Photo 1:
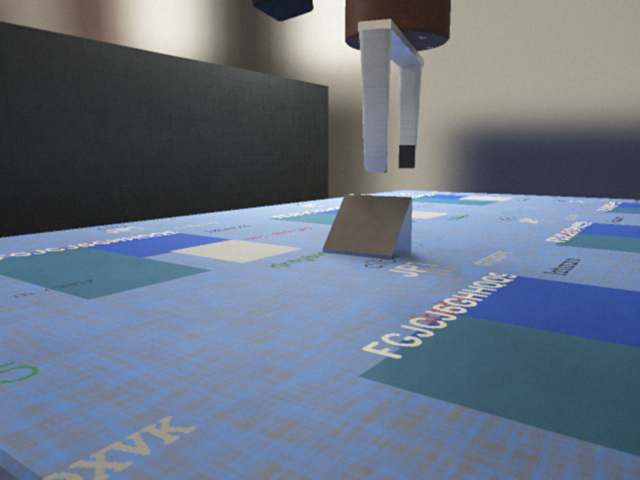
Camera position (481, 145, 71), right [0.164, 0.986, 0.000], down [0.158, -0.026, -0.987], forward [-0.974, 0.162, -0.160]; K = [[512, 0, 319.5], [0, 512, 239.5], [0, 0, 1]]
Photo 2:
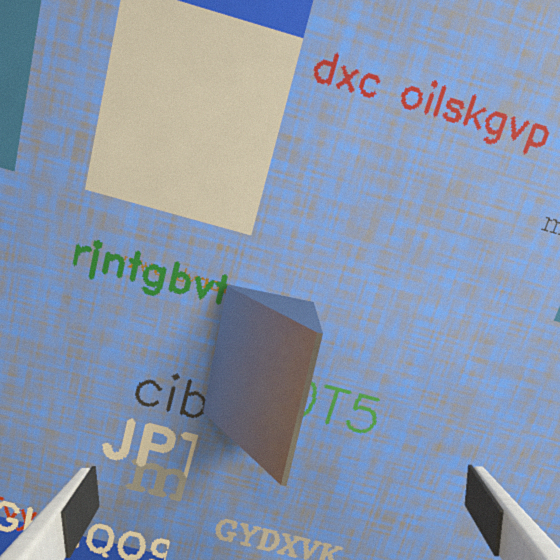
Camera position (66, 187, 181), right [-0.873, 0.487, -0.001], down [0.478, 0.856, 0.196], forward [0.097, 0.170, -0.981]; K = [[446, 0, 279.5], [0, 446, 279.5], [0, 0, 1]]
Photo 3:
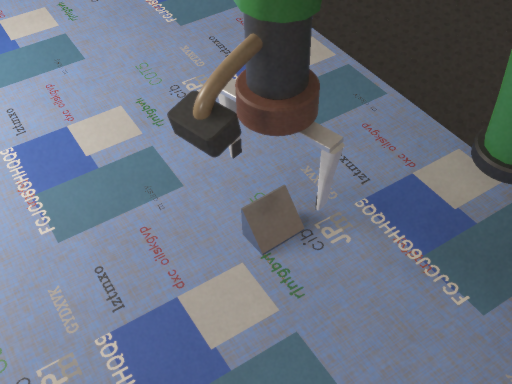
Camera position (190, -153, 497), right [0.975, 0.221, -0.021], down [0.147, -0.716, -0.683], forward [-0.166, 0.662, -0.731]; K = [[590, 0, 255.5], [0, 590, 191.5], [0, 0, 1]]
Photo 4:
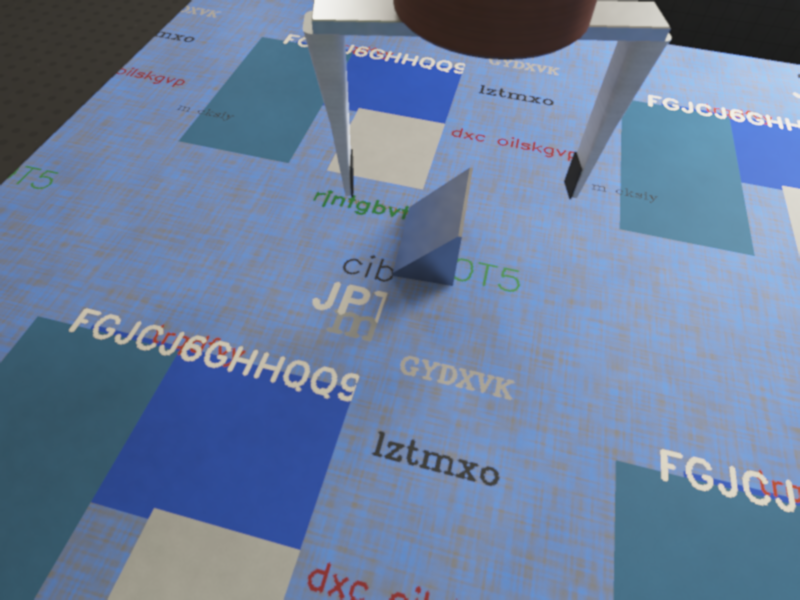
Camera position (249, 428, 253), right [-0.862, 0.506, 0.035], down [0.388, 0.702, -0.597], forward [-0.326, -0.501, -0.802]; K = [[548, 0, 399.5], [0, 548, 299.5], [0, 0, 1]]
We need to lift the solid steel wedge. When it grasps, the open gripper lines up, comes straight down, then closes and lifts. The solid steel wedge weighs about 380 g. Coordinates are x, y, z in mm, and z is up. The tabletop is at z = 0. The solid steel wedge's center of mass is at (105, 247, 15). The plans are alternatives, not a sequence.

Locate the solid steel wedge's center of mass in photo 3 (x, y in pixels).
(270, 220)

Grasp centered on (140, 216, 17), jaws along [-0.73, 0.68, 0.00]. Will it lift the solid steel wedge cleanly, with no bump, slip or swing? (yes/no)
no

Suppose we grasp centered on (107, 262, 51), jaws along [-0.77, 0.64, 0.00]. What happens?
The fingers miss it, and close on air.
